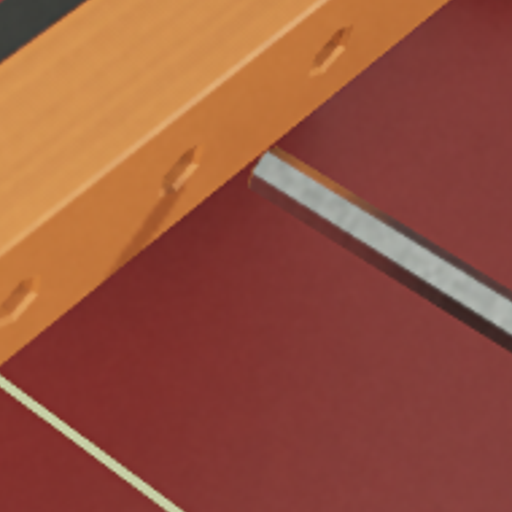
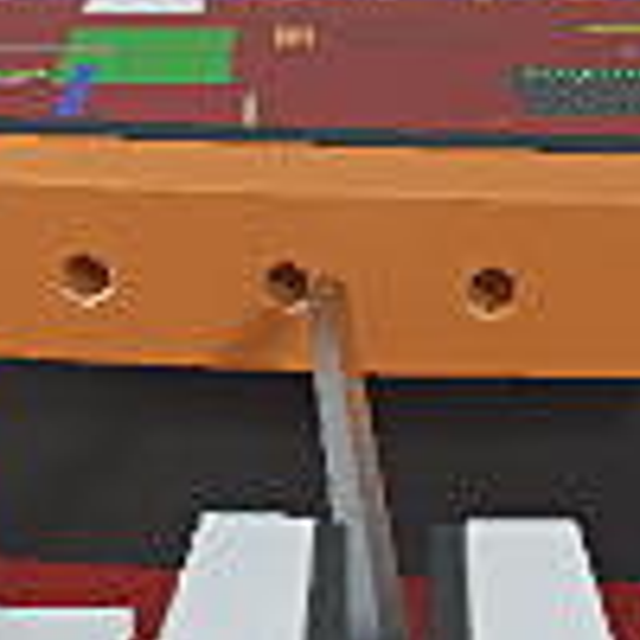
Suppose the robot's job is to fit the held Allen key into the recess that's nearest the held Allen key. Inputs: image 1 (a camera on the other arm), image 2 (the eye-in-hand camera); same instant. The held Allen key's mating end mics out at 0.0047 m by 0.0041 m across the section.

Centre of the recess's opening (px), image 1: (181, 170)
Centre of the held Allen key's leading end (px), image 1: (260, 165)
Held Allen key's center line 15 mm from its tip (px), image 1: (398, 251)
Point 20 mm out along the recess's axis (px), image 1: (346, 304)
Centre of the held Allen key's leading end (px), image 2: (326, 292)
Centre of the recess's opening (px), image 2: (286, 287)
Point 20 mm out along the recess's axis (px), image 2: (270, 373)
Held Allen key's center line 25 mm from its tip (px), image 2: (341, 398)
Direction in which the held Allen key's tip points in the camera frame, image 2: [-0.13, -0.23, 0.96]
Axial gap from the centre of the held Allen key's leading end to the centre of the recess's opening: 5 mm
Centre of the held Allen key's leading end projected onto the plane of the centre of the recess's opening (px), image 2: (328, 271)
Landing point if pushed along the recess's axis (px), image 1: (217, 132)

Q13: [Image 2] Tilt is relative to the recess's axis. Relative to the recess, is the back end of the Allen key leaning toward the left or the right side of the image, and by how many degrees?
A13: Toward the right side, 5.6 degrees

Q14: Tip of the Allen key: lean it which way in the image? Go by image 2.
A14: Right

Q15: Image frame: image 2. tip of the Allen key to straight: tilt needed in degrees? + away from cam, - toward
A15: -3.2°

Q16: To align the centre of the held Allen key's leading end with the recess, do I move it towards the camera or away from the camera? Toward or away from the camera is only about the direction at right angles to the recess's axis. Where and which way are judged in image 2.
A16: Away

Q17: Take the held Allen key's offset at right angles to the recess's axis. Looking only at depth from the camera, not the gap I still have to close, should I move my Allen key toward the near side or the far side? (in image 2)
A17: Toward the far side.
